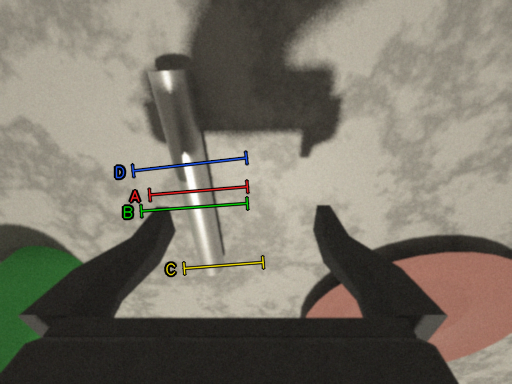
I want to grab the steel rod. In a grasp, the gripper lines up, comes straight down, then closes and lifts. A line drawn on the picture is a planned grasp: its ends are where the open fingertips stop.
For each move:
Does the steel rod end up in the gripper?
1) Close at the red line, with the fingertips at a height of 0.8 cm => Yes
